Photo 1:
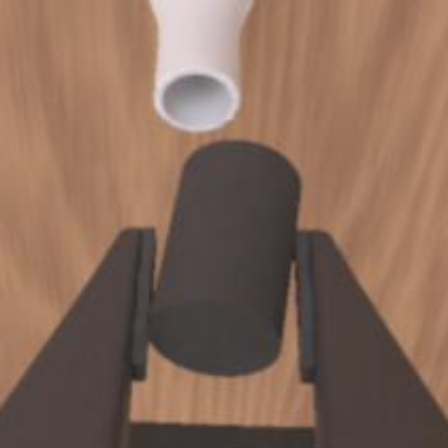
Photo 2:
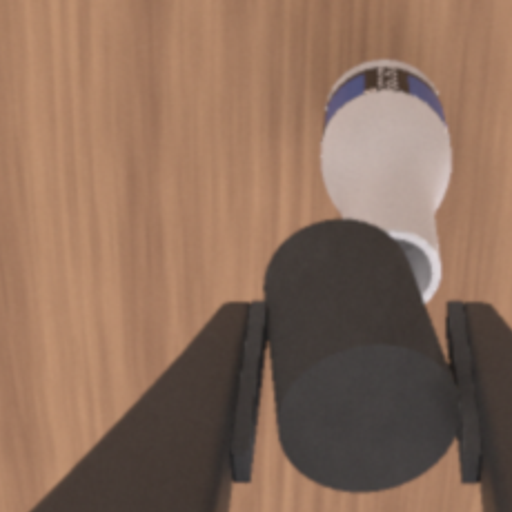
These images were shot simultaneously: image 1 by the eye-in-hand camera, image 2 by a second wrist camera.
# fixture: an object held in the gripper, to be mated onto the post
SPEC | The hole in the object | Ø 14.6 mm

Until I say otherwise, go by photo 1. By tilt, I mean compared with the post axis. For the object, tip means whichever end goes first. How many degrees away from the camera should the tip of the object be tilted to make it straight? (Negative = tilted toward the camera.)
2°
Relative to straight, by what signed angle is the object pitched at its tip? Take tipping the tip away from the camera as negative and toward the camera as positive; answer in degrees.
+2°
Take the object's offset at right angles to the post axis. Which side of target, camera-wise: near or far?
Far.
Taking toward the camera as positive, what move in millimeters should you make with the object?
5.5 mm
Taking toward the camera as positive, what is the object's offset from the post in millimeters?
-5.5 mm
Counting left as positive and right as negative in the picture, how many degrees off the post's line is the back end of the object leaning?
8°
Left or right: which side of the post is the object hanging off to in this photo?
right
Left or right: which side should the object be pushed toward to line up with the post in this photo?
left
